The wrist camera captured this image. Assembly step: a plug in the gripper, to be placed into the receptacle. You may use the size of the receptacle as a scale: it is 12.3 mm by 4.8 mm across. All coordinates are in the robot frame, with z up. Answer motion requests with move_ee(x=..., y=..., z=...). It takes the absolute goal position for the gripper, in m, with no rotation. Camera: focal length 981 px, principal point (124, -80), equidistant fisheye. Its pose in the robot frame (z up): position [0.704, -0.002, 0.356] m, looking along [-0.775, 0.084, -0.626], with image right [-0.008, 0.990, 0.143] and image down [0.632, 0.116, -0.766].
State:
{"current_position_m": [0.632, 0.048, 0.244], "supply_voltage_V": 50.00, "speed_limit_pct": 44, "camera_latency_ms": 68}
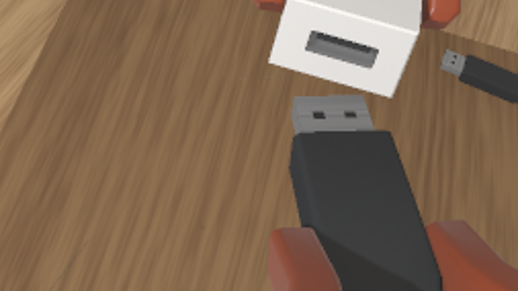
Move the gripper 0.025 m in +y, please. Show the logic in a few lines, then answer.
Now at [0.632, 0.048, 0.244]
Move by [0.000, 0.025, 0.000]
x: 0.632 + 0.000 = 0.632
y: 0.048 + 0.025 = 0.073
z: 0.244 + 0.000 = 0.244
Final answer: move_ee(x=0.632, y=0.073, z=0.244)
